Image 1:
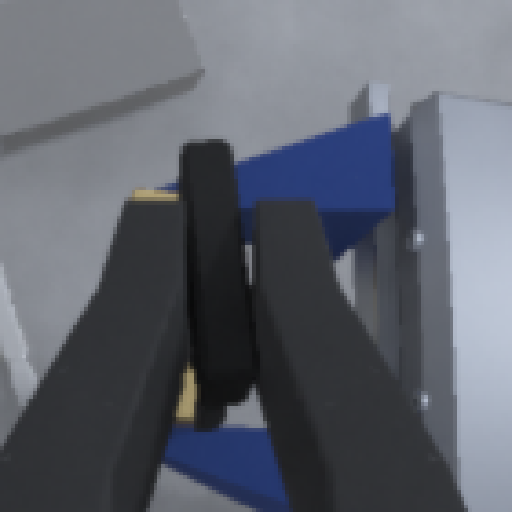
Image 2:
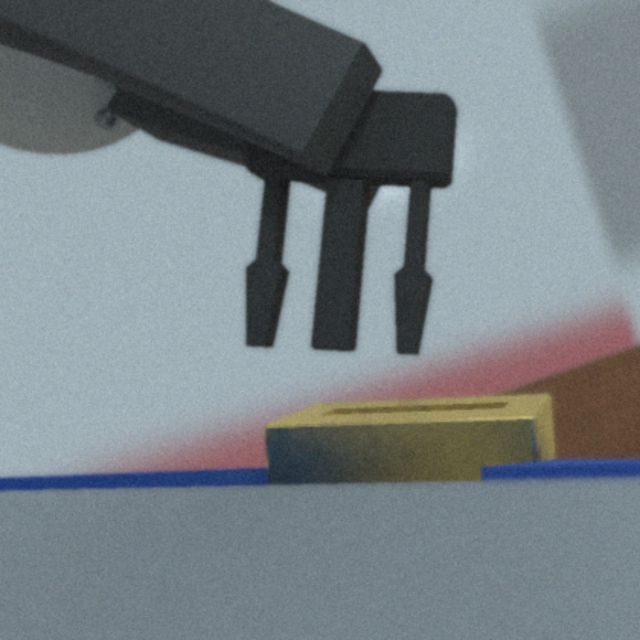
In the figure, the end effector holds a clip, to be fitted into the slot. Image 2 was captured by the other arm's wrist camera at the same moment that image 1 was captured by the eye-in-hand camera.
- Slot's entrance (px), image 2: (414, 408)
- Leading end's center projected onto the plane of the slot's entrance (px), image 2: (337, 415)
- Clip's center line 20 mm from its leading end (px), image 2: (344, 233)
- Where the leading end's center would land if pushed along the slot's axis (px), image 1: (187, 365)
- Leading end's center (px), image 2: (333, 351)
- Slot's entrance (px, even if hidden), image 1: (172, 301)
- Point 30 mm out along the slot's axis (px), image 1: (205, 253)
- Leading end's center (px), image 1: (199, 353)

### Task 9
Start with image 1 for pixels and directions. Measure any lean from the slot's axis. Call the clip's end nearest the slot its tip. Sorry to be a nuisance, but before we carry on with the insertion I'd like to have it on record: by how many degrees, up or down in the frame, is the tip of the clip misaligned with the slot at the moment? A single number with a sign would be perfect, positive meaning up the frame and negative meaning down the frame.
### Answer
-6°

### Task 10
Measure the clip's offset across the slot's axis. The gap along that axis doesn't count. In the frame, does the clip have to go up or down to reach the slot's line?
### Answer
It has to go up in the frame.

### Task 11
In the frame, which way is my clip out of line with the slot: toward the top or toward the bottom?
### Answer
bottom
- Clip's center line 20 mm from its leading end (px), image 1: (206, 315)

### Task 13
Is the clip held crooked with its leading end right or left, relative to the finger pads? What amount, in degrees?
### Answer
Left, 4°

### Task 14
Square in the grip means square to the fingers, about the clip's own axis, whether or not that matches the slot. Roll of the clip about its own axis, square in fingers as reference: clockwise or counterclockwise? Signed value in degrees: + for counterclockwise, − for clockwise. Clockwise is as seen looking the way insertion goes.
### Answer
6
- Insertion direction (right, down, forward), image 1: [-0.22, 0.41, 0.89]
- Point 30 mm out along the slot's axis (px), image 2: (402, 232)

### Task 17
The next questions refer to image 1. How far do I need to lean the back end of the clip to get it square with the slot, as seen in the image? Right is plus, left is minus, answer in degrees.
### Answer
8°

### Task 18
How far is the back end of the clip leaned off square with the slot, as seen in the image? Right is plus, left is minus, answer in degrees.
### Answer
-8°
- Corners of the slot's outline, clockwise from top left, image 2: (319, 415), (333, 408), (509, 402), (503, 408)

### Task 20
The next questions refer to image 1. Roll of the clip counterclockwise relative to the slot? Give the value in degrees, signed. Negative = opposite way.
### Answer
7

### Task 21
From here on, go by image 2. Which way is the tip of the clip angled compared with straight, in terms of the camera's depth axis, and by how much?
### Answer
Toward the camera, 5°

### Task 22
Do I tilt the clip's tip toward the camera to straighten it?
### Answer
No.

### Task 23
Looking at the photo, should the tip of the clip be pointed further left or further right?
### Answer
It should be pointed further right.

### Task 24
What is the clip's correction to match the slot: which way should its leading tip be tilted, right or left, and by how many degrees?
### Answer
Right, 8 degrees
